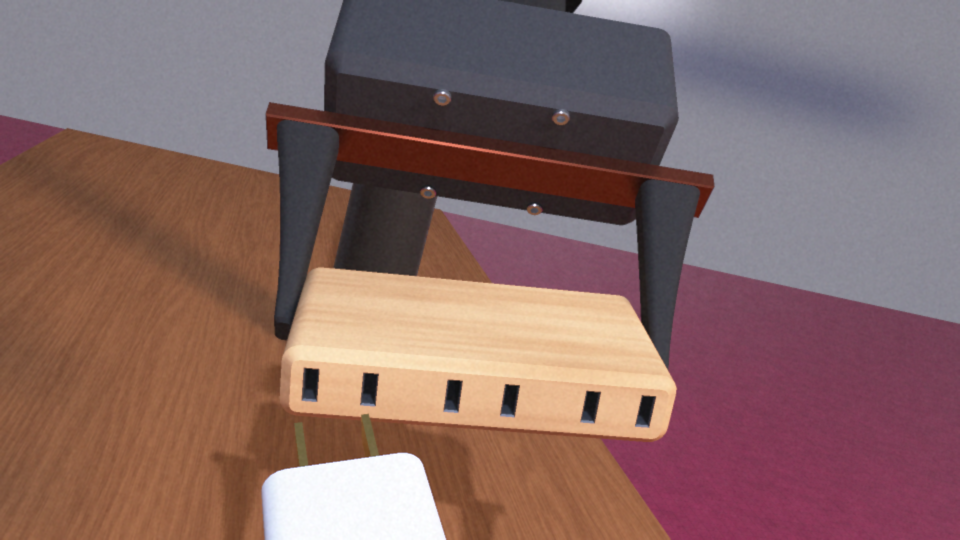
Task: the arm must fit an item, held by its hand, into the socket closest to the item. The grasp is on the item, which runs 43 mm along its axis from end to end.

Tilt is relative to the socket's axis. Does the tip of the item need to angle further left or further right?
Further right

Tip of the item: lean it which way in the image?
Right

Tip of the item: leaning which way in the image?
Left

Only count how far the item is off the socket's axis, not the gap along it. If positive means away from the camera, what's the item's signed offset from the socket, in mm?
-2.4 mm

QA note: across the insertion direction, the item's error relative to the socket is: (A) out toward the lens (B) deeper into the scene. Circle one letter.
A

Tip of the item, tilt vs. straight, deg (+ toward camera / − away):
4°

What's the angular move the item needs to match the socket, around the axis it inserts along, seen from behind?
6 degrees clockwise

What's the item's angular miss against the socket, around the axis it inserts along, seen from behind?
6 degrees counterclockwise
